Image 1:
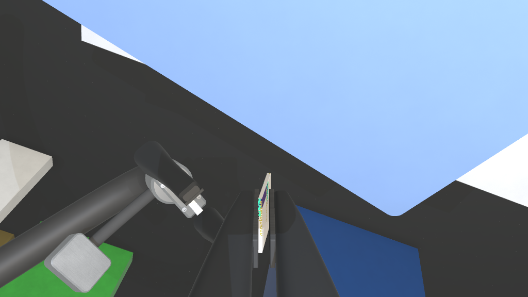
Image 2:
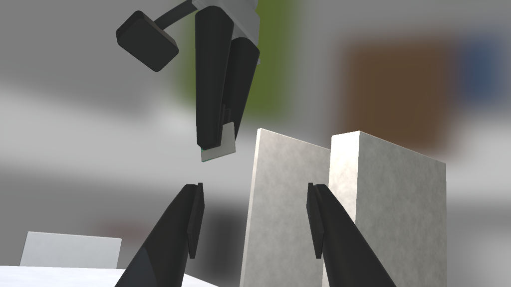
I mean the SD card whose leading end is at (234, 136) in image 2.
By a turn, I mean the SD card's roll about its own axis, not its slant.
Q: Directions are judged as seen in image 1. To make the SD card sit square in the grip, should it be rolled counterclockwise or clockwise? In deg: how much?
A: 10.6 deg counterclockwise
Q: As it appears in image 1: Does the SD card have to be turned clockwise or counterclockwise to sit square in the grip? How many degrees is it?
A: 10.6 deg counterclockwise
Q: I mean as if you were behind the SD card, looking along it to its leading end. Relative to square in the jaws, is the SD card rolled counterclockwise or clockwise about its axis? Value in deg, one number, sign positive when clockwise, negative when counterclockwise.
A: 10.6
